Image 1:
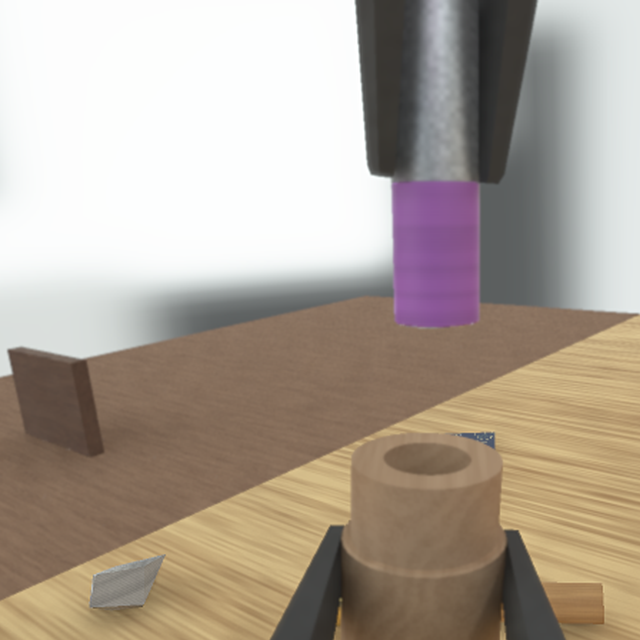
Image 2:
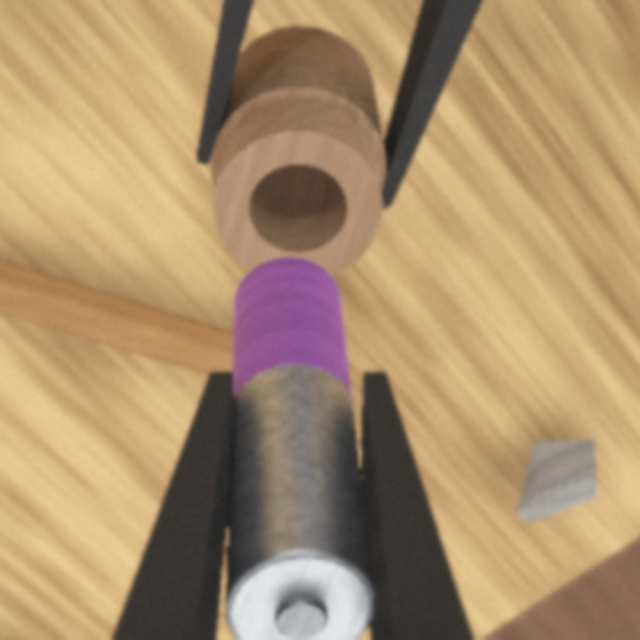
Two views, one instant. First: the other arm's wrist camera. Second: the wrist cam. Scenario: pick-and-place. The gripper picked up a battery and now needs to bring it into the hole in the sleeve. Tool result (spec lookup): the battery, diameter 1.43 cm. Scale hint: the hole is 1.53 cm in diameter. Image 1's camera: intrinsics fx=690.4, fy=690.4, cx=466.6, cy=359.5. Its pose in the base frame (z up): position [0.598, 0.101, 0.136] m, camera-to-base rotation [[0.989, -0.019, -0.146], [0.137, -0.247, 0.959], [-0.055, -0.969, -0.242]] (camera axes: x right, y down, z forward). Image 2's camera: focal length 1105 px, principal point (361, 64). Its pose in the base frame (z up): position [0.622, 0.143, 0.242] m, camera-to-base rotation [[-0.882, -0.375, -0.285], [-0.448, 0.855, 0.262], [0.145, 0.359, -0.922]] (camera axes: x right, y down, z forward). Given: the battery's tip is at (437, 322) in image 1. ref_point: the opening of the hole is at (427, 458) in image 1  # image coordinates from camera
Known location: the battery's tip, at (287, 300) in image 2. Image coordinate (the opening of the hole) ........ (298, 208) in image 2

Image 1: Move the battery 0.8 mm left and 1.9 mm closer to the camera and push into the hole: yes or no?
No. Swing the battery's tail end 3° right, pivoting on its tip. Then make that move, and slide it straight in.
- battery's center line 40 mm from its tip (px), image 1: (433, 70)
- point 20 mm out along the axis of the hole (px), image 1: (431, 345)
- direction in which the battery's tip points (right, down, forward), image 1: [0.01, 0.98, 0.20]
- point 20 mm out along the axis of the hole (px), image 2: (296, 275)
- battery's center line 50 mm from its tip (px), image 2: (301, 610)
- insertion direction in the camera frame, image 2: [-0.04, -0.34, 0.94]
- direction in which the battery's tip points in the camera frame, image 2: [-0.09, -0.38, 0.92]
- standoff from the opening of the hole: 23.8 mm
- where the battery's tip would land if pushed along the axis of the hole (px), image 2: (290, 218)
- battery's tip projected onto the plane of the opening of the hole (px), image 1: (432, 454)
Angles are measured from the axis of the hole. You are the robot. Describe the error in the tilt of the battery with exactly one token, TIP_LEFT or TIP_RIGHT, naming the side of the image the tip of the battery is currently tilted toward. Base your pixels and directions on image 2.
TIP_LEFT
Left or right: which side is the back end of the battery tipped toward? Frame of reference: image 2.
Right
